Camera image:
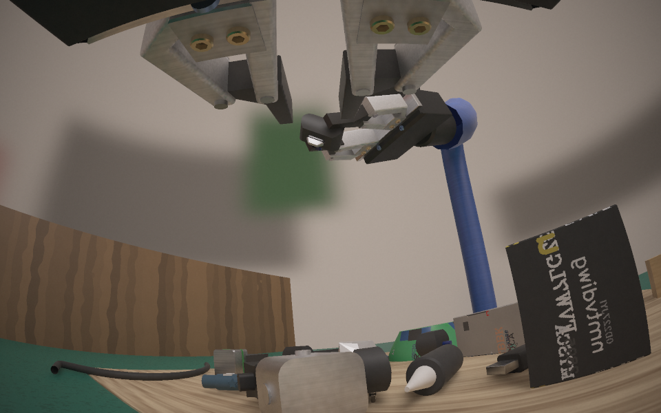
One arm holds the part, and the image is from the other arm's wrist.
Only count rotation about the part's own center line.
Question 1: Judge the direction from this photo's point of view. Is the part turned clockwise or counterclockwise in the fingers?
Counterclockwise
